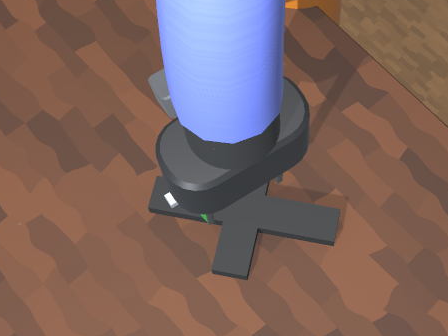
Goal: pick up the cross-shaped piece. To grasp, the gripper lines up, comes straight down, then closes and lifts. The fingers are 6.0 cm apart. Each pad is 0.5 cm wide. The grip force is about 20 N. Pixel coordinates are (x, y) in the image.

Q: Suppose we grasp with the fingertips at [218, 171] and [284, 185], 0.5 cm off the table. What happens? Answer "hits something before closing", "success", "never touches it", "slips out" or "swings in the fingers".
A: success
